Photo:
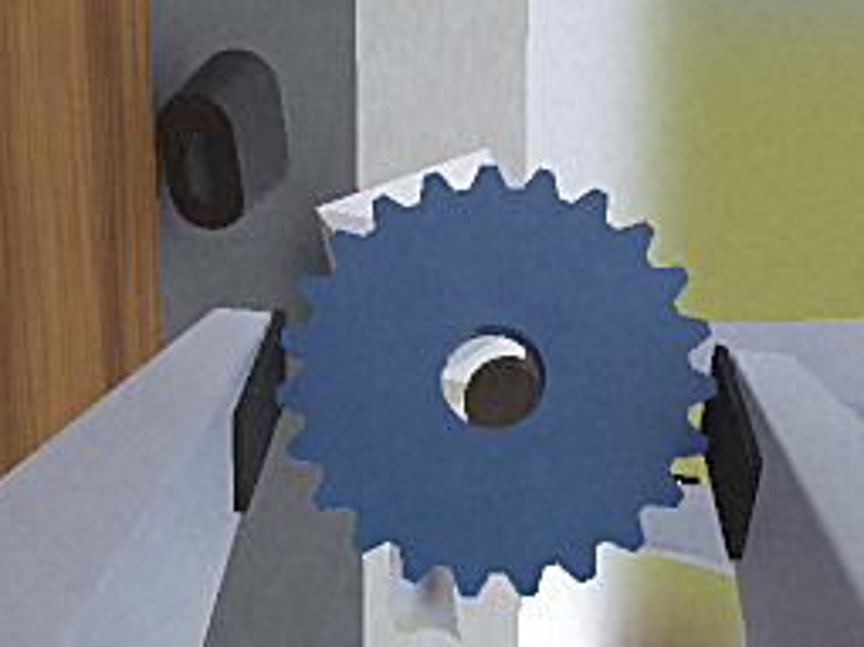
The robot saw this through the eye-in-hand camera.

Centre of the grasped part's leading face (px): (491, 384)
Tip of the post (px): (506, 398)
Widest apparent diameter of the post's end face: 70 px
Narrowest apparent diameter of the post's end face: 69 px
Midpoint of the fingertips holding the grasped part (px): (493, 371)
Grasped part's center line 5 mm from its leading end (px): (492, 379)
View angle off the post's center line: 11 deg
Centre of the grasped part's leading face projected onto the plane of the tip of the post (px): (497, 389)
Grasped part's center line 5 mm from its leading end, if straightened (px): (482, 378)
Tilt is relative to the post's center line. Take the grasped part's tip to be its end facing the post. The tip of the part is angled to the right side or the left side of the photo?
It is angled to the left side.
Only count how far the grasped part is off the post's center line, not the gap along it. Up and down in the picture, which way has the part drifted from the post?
Up
